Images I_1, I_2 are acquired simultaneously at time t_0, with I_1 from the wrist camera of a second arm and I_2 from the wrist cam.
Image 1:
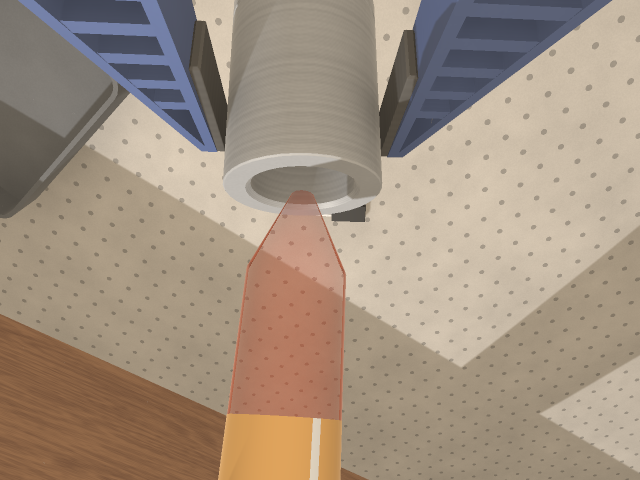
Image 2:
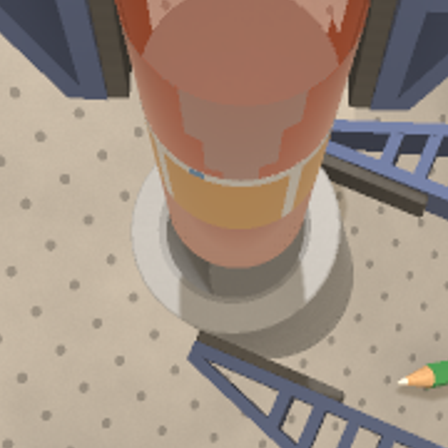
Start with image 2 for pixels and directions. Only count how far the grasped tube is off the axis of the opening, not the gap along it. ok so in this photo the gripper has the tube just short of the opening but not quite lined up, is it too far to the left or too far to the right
too far to the right
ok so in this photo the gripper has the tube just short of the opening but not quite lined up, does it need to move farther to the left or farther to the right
farther to the left
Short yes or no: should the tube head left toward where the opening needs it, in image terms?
Yes
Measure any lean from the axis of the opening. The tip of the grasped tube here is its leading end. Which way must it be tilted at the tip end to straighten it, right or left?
right
